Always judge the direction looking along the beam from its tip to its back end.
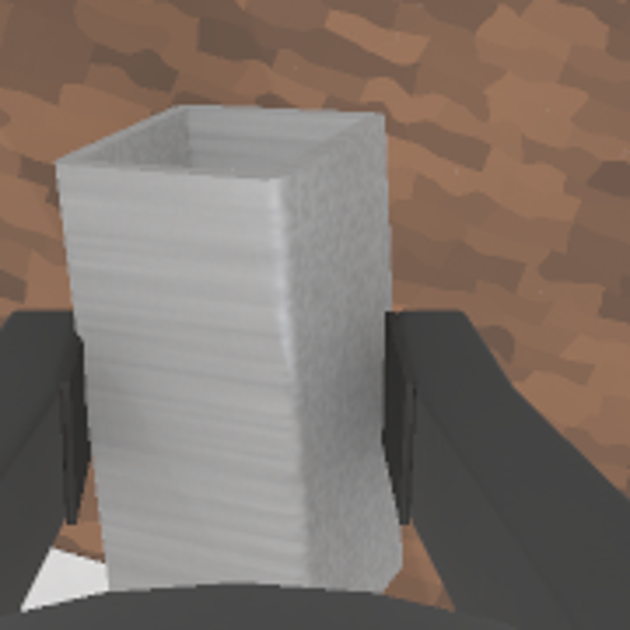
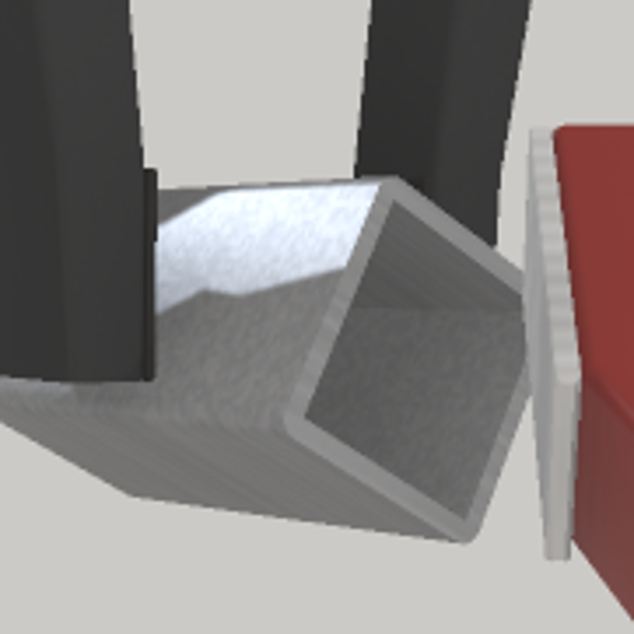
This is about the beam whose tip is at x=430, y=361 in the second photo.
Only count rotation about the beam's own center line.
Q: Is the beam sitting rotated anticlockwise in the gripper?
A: No

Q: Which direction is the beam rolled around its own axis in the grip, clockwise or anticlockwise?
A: Clockwise
